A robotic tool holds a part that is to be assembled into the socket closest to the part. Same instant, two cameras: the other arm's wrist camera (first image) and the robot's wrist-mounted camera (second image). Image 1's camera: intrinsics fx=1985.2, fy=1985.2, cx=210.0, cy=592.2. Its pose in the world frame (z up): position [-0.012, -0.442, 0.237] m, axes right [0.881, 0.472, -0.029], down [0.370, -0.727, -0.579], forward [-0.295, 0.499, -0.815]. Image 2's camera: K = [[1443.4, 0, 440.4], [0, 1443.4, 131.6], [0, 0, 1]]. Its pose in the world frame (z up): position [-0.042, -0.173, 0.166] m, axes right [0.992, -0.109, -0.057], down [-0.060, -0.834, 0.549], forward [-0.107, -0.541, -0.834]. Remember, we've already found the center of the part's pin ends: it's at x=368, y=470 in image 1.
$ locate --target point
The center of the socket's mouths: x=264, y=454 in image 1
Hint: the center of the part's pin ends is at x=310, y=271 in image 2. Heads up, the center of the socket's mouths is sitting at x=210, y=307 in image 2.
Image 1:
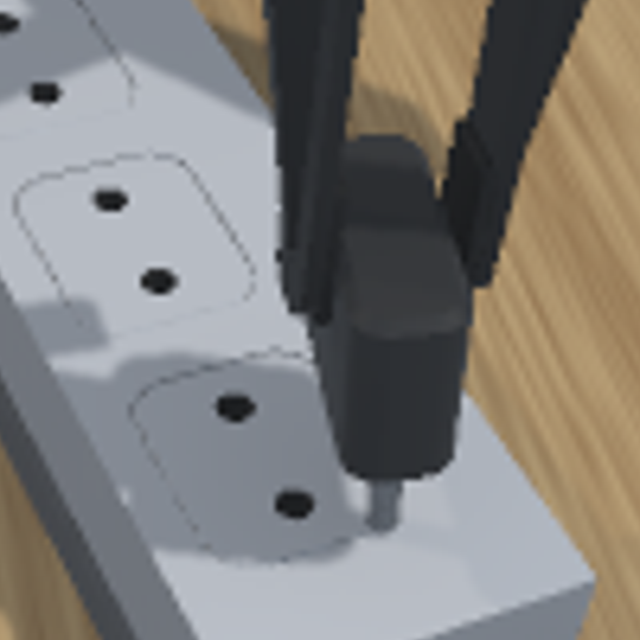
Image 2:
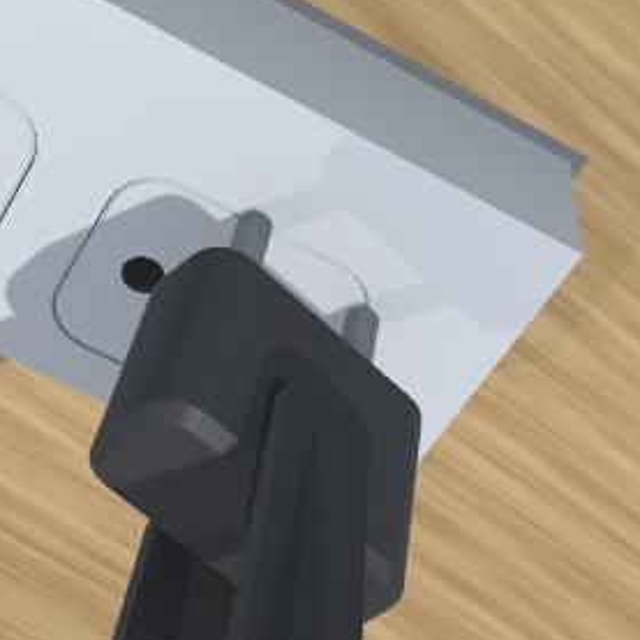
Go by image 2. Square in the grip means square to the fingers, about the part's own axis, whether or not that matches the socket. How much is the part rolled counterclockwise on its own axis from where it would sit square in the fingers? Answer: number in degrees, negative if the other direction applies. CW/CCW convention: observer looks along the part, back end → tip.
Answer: -6.8
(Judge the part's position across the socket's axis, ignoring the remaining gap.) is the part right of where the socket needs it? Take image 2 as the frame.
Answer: yes
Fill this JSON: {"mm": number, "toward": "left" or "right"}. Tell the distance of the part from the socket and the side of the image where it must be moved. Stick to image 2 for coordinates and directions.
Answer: {"mm": 11.4, "toward": "left"}
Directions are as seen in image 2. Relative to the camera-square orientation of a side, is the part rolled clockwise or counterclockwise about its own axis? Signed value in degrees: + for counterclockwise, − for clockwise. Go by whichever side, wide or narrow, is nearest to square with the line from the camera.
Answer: -34.2
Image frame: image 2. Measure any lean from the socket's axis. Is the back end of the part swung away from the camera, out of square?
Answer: Yes
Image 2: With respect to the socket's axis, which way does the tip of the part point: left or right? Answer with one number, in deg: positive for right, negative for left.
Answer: +2.6
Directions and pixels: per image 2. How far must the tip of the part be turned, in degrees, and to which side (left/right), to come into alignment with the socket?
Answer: 2.6 degrees, left
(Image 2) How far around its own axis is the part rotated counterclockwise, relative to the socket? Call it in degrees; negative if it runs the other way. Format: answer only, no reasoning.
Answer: -16.1
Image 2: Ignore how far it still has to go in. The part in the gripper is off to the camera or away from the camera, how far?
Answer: To the camera, 8.7 mm.
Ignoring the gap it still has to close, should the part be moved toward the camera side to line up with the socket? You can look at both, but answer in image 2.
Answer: No
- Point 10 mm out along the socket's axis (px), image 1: x=270, y=404
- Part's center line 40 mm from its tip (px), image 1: x=387, y=250
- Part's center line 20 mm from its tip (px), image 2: x=285, y=375
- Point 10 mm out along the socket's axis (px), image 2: x=198, y=355
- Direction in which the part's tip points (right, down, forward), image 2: [0.06, -0.51, 0.86]
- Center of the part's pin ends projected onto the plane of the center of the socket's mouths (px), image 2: x=310, y=269
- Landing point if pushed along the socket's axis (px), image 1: x=368, y=471
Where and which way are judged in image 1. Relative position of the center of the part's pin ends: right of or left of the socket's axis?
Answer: Right
